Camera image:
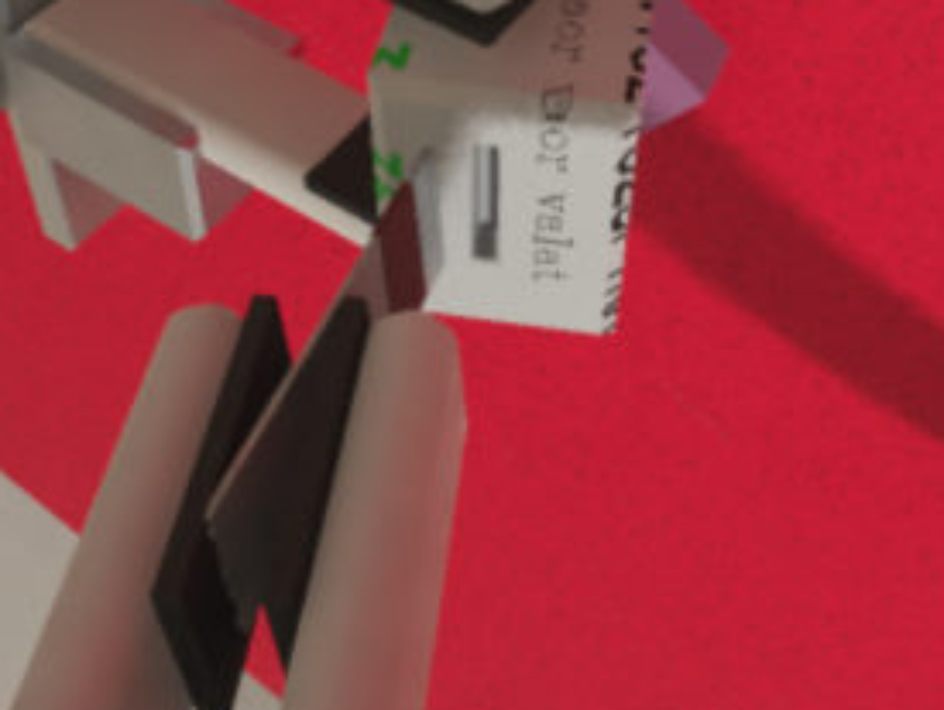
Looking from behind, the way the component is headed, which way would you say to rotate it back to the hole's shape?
Clockwise.

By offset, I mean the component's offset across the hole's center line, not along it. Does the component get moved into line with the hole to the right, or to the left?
right

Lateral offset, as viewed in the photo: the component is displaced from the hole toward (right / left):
Left

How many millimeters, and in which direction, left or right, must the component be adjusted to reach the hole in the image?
4.1 mm, right

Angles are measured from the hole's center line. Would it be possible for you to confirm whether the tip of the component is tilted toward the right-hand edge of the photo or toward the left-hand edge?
It is tilted toward the right-hand edge.

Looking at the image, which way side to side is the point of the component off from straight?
Right
